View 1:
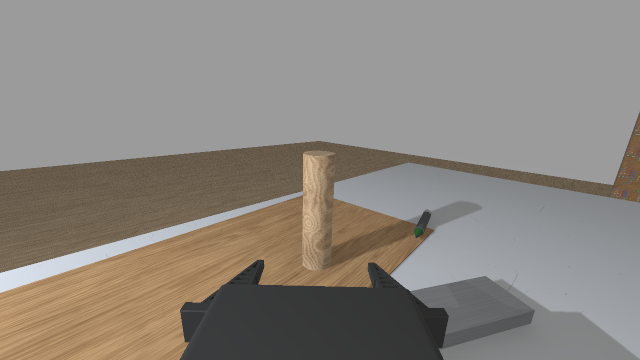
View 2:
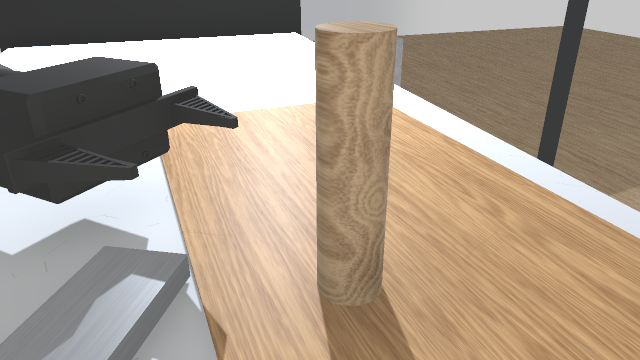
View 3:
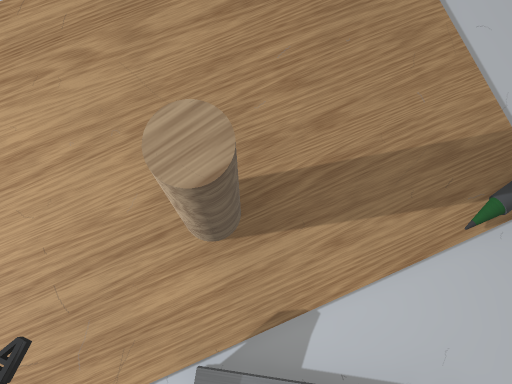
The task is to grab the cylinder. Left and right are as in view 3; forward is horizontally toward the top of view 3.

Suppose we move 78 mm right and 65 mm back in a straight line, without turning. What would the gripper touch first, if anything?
Nothing
